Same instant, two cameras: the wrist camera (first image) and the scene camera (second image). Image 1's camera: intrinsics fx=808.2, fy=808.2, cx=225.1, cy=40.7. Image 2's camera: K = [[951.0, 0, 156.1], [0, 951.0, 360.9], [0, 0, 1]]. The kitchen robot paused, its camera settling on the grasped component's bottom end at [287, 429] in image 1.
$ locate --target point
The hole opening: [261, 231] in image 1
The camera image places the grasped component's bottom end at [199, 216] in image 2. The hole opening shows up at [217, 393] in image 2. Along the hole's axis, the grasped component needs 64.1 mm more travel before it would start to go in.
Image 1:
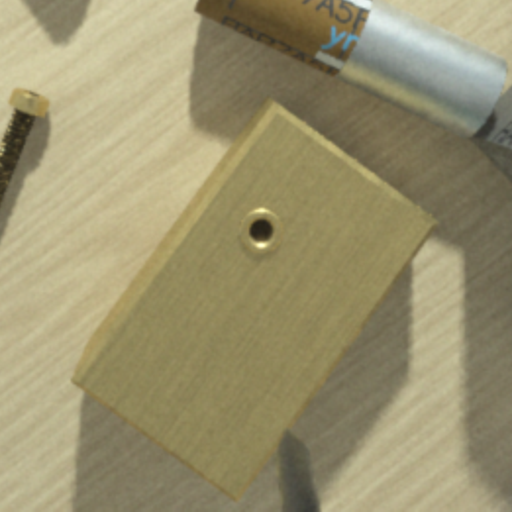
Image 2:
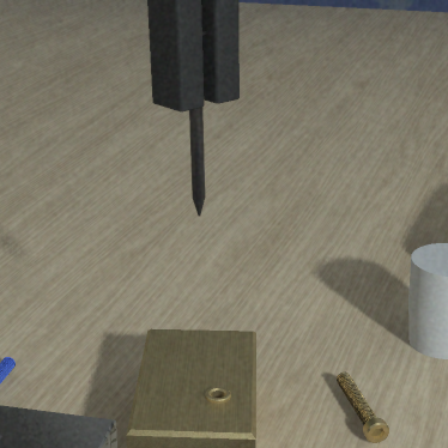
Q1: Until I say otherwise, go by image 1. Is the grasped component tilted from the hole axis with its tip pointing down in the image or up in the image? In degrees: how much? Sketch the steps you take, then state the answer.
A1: Tip at [287, 429]
10 mm back along its center line: [294, 471]
If it were straight, that would be at [294, 468]
The difference has a component of 3.5 px down in the image
At about 8.35 px/mm, that's 3.5 / 8.35 = 0.4 mm
Its tail end leans asin(0.4 / 10) = 2° that way, so its tip points up in the image
Final answer: up, 2°
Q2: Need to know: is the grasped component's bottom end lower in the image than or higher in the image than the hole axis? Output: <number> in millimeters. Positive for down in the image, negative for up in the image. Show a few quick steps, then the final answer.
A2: Tip at [287, 429], hole at [261, 231]
Gap along the axis ≈ 64.1 mm
Pushed straight in, it lands at [260, 288]
Its miss has a component of 57.0 px down in the image
Scale that way ≈ 4.73 px/mm
Offset = 57.0 / 4.73 = 12.1 mm
Final answer: 12.1
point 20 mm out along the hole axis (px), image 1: [267, 255]
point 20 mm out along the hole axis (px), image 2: [218, 345]
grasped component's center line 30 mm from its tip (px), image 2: [196, 127]
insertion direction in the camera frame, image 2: [0.03, 0.86, 0.51]
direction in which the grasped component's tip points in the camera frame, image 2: [0.05, 0.87, 0.48]
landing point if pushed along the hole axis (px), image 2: [200, 378]
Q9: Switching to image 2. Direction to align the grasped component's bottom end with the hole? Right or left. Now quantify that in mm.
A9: right, 6.5 mm
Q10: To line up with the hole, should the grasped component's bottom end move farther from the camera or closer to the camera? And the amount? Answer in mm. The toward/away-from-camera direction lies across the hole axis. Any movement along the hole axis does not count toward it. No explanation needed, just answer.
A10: closer, 10.1 mm
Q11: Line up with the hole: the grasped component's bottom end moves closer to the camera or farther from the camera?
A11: closer
